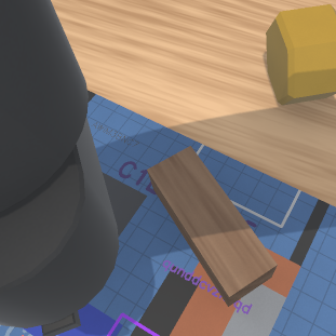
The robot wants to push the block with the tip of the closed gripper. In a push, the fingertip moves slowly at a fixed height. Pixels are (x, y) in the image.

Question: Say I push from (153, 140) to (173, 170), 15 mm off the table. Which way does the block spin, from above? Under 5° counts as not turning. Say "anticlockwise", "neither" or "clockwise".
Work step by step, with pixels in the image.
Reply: In the image, it goes mostly down.
The center of mass is at (208, 223).
The push's line passes through the center of mass.
Pushing down, through the center of mass, slides it with almost no turn.
Answer: neither
